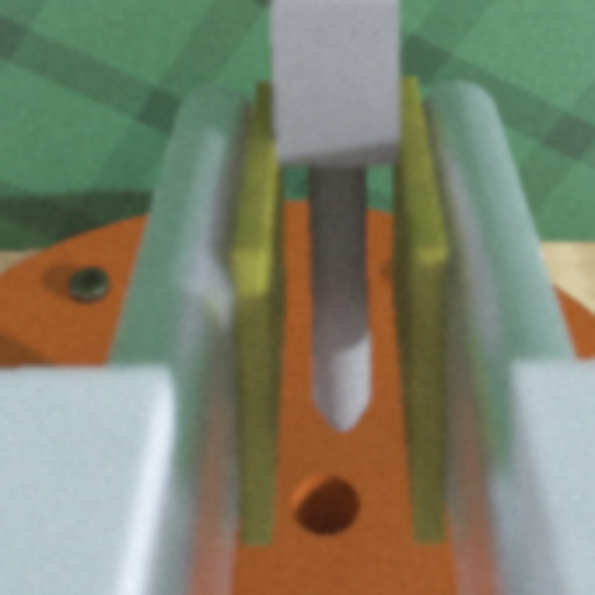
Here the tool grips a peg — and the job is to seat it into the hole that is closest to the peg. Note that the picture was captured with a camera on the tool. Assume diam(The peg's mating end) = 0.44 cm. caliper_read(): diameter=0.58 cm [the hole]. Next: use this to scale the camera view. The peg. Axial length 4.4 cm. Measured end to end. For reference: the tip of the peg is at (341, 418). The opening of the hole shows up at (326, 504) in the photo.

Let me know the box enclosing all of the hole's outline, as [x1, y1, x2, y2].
[291, 474, 360, 536]

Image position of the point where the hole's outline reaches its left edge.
(291, 505)

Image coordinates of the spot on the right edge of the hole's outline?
(360, 503)

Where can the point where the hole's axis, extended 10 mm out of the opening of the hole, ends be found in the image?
(324, 421)

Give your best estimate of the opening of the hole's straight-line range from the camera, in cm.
12.7 cm

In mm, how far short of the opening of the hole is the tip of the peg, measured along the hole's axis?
9 mm

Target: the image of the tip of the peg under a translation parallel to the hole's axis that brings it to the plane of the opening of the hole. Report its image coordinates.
(342, 496)

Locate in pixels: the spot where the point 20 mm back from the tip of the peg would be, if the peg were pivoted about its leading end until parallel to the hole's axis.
(338, 230)
